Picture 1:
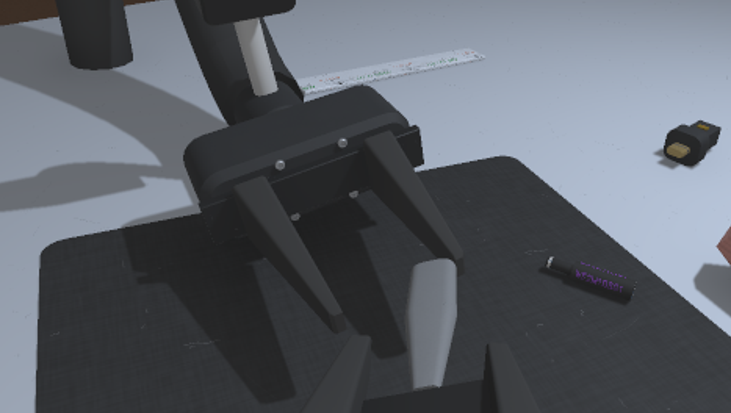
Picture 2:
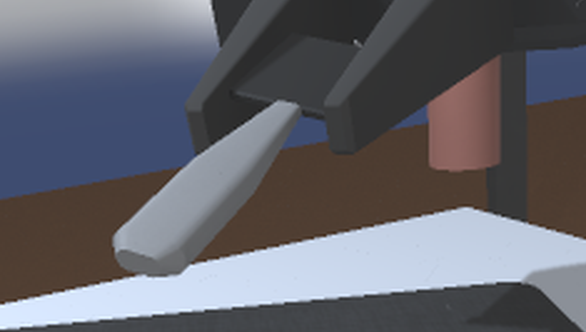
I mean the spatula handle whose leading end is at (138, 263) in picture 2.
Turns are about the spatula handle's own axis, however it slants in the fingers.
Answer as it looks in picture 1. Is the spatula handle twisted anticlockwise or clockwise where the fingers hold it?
Anticlockwise
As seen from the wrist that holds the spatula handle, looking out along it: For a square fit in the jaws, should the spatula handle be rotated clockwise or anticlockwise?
Clockwise
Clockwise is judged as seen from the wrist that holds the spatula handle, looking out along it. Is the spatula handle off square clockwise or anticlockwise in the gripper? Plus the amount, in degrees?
Anticlockwise, 15°
